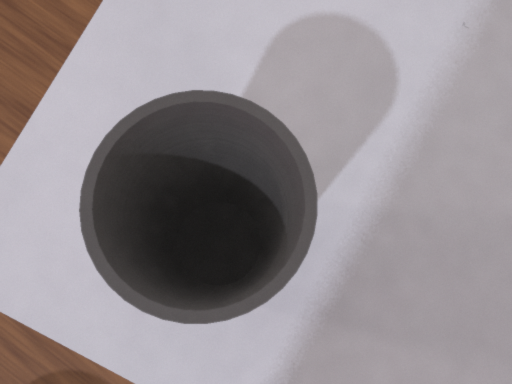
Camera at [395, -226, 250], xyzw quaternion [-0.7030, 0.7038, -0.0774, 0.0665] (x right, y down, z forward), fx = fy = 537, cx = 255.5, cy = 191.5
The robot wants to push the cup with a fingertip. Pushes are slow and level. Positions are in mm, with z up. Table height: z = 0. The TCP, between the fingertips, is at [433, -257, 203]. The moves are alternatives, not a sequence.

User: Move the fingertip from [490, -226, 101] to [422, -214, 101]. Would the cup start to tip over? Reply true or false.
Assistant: true

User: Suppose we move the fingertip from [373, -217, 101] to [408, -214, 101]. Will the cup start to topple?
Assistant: Yes
